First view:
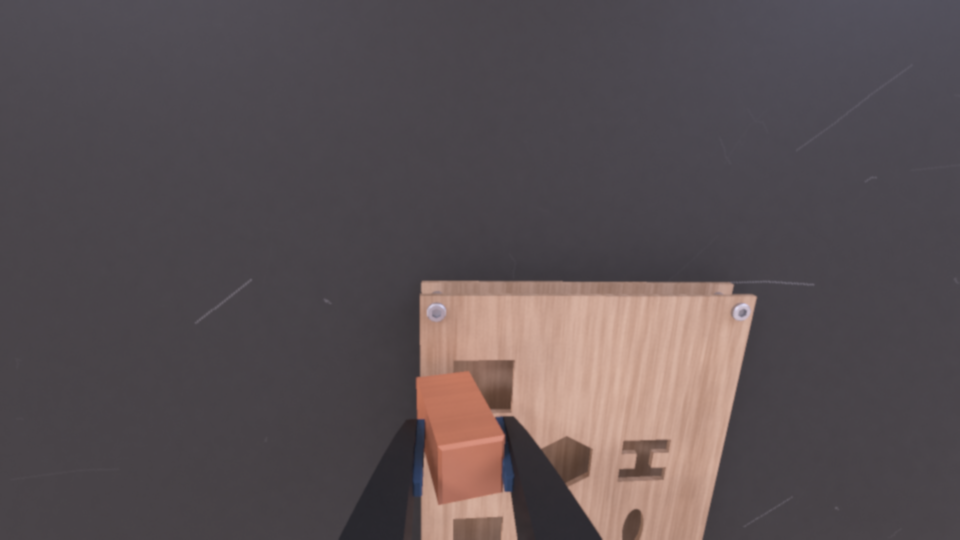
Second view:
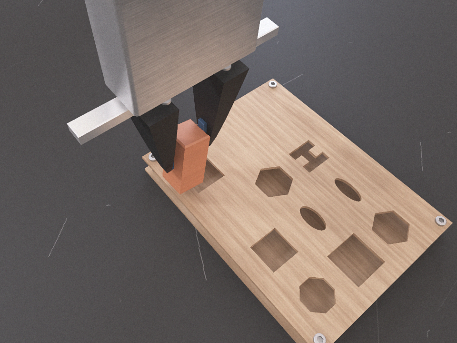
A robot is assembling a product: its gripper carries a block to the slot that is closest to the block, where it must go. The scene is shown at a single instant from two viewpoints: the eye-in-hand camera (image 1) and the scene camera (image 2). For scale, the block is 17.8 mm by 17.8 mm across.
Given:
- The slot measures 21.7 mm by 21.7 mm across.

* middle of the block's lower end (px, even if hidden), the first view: x=442, y=396
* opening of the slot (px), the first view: x=483, y=387
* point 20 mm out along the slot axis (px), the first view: x=488, y=421
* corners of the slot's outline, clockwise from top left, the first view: x=453, y=360, x=514, y=359, x=511, y=412, x=452, y=414
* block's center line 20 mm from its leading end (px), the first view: x=455, y=429
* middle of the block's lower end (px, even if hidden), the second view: x=182, y=180
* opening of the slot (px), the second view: x=201, y=173
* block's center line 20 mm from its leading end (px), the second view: x=185, y=157
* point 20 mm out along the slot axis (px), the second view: x=200, y=154
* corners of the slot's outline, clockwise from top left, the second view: x=177, y=171, x=204, y=154, x=224, y=175, x=198, y=193
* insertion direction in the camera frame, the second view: [-0.03, 0.56, 0.82]
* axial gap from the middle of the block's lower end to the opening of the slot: 6 mm
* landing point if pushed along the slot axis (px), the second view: x=183, y=185
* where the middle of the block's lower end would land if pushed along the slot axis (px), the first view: x=442, y=388
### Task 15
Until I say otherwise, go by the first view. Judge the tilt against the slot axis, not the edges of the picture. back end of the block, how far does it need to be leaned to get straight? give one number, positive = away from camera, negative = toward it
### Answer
+1.7°
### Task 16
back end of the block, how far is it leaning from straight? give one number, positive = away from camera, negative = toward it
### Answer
-1.7°
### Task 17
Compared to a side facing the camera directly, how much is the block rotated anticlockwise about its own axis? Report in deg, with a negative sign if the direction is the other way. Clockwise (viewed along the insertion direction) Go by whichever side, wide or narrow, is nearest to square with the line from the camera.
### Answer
-18.4
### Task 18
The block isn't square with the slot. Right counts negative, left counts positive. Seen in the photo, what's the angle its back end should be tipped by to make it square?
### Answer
11.4°
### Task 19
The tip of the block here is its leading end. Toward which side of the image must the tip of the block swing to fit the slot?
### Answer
Right
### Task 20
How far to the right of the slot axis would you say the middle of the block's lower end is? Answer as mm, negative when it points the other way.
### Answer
-14
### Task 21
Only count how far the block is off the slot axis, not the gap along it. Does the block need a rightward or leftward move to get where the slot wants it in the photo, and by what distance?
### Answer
Rightward, 14 mm
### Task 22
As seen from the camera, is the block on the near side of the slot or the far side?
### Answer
near
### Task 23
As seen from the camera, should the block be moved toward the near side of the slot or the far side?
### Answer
far
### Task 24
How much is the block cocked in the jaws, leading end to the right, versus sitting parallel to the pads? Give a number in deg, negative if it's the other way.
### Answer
-11.2
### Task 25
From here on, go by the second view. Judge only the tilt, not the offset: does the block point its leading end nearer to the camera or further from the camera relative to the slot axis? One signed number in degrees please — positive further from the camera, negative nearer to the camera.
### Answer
-8.5
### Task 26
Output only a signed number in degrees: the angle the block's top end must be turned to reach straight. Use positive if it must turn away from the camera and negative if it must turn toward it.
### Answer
-8.5
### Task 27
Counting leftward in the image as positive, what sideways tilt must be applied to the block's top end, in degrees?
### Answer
7.7°
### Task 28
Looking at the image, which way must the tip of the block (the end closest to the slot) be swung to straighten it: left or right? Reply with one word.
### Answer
right
